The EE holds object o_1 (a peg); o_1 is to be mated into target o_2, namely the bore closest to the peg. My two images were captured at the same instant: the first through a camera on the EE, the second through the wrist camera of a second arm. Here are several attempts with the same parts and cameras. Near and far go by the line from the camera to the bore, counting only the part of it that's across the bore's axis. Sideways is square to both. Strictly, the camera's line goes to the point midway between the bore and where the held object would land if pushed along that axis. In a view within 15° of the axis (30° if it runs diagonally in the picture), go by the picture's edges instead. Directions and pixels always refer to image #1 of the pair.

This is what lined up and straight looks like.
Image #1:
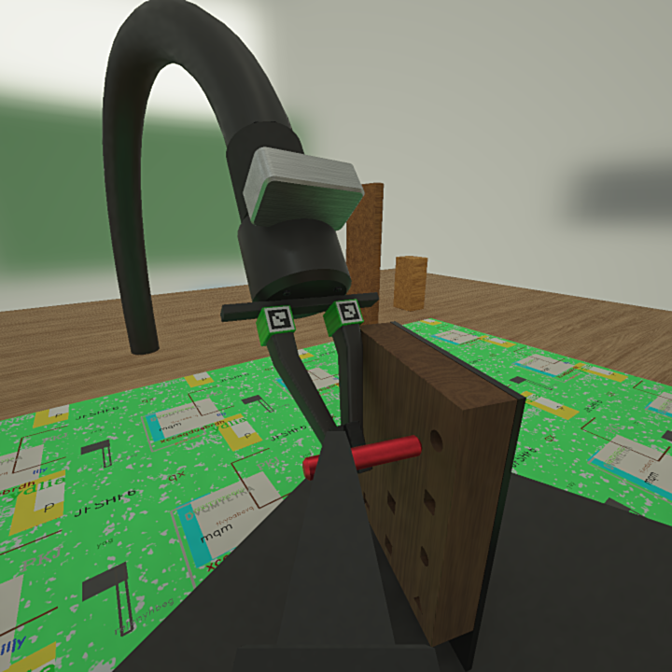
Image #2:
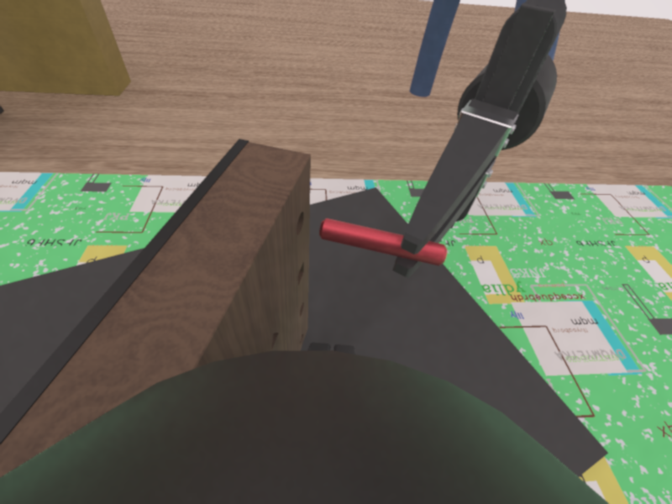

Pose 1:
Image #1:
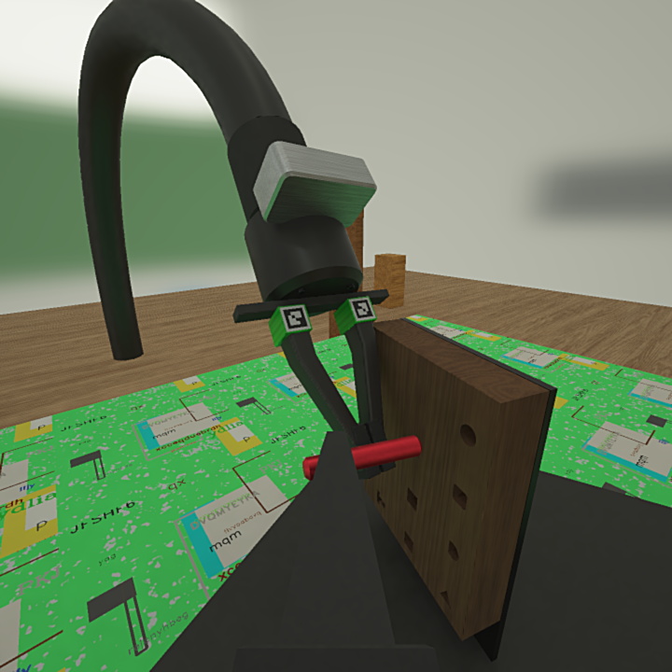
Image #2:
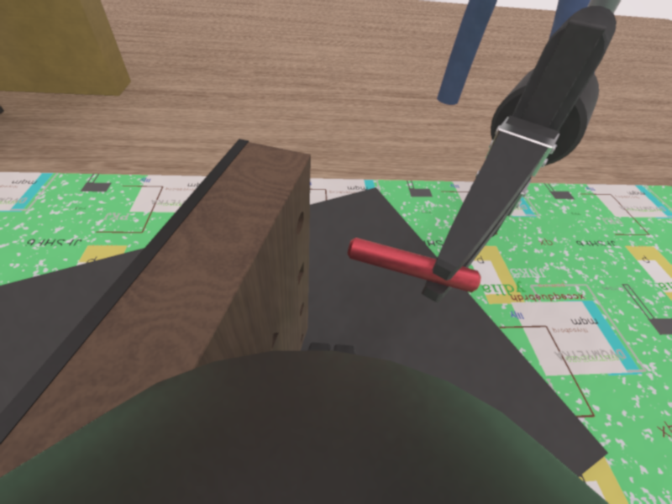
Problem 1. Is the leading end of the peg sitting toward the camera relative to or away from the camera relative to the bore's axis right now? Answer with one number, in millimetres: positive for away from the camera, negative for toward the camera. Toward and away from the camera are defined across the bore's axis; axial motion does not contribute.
+5
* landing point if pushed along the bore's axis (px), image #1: (459, 433)
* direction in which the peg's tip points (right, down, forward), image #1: [0.95, -0.10, 0.29]
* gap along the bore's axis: 23 mm
